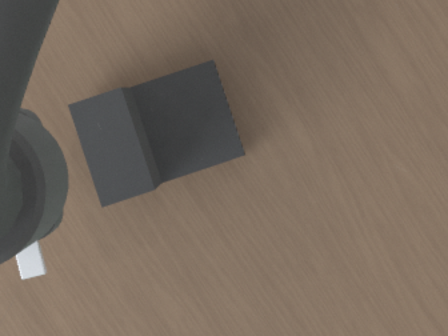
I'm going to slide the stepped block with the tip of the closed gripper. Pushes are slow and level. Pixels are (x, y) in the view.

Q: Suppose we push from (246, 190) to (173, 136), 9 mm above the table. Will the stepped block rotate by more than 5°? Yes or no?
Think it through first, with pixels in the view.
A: In the view, it goes mostly left.
The center of mass is at (135, 138).
The push's line passes above the center of mass.
Pushing left, above the center of mass, turns it counterclockwise.
Answer: Yes
